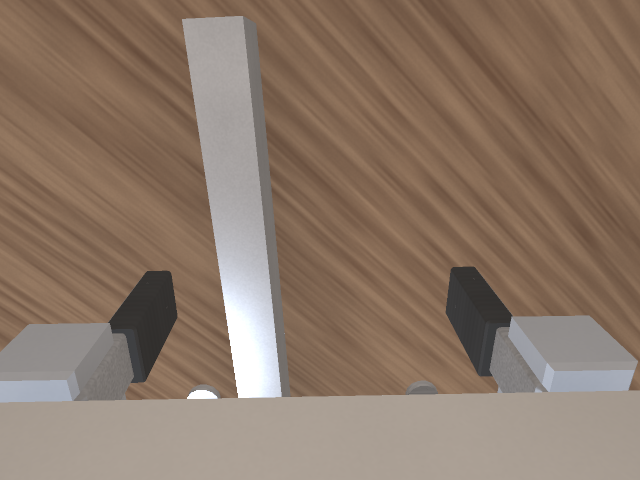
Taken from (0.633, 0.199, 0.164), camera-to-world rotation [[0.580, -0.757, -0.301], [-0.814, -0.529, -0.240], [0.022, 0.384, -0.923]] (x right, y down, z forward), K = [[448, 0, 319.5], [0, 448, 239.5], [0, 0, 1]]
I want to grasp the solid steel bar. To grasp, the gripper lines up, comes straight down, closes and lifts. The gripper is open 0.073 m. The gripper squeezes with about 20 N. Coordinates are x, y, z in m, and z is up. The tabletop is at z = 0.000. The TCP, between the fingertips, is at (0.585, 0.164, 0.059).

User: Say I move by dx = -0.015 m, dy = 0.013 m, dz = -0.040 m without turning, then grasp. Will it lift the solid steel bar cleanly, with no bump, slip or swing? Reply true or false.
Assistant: true
